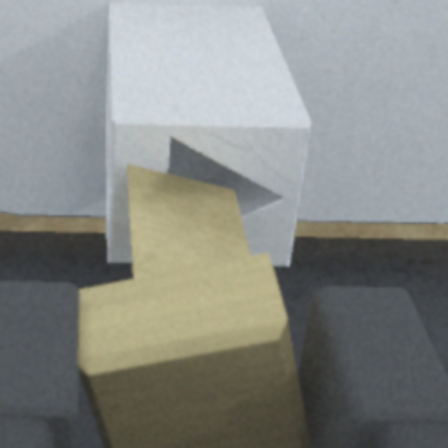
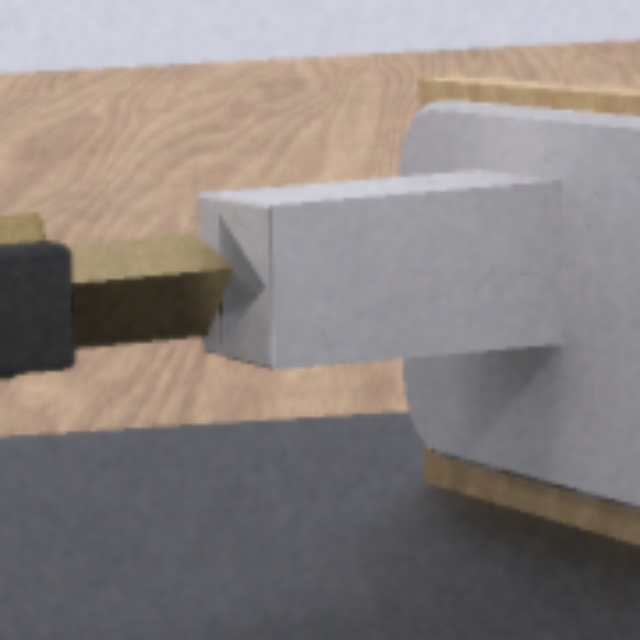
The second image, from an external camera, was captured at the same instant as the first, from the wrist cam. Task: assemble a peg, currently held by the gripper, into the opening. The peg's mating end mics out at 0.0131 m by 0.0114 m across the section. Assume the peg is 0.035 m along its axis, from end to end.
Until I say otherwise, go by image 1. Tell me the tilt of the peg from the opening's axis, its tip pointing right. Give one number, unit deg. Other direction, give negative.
0
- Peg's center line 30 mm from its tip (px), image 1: [194, 384]
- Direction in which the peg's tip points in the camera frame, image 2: [0.98, -0.11, 0.19]
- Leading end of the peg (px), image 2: [211, 279]
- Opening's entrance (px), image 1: [205, 197]
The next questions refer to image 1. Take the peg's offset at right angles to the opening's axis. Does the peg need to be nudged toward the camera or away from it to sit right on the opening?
Away from it
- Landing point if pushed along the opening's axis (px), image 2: [221, 278]
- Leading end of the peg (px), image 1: [170, 203]
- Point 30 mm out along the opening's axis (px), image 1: [237, 373]
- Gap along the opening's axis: 1.3 mm
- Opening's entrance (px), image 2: [234, 280]
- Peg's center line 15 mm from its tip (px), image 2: [97, 290]
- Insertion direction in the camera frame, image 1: [0.01, -0.50, 0.86]
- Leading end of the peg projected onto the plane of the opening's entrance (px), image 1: [169, 197]
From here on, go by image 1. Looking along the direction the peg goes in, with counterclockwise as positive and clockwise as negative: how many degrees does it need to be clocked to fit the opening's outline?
-15°
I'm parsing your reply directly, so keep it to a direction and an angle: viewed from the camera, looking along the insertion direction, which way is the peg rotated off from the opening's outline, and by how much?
counterclockwise 15°
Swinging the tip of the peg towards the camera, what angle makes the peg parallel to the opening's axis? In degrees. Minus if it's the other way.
0
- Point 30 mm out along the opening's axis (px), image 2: [3, 300]
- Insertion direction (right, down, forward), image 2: [0.98, -0.10, 0.18]
